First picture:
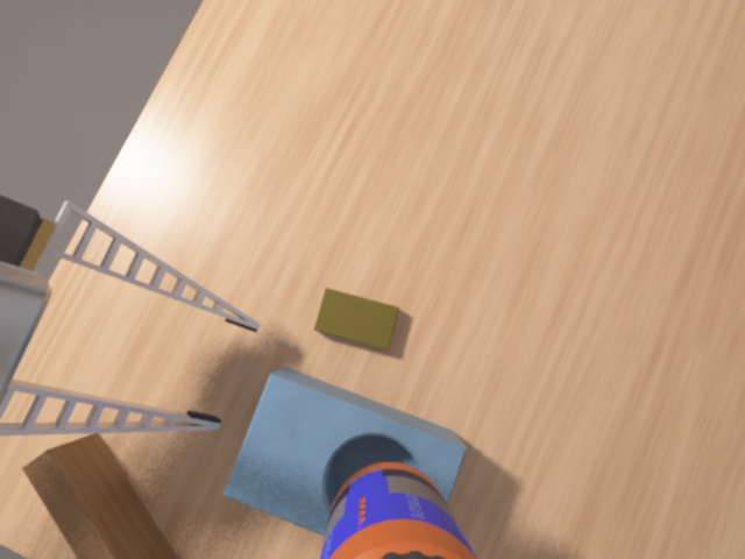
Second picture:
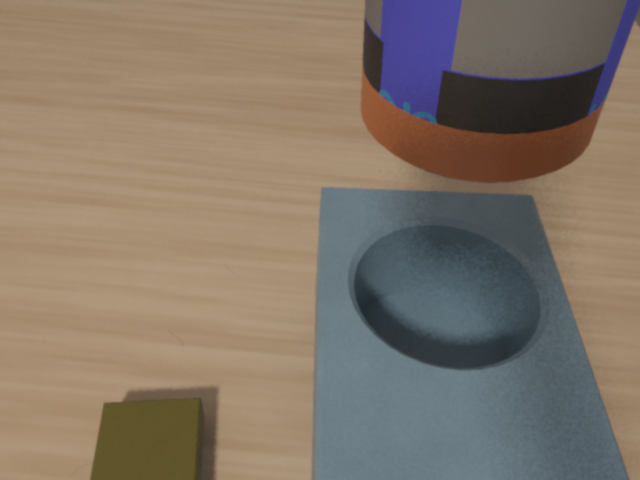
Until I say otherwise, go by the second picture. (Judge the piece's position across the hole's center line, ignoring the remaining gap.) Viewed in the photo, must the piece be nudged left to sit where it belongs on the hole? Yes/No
No
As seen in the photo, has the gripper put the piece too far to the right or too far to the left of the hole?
It has put it too far to the left.
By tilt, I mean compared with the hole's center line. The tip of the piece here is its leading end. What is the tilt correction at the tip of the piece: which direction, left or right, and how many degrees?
Left, 3°
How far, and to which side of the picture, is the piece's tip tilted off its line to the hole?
3° to the right
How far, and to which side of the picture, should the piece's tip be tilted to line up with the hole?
3° to the left
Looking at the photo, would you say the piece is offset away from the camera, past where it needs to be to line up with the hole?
Yes
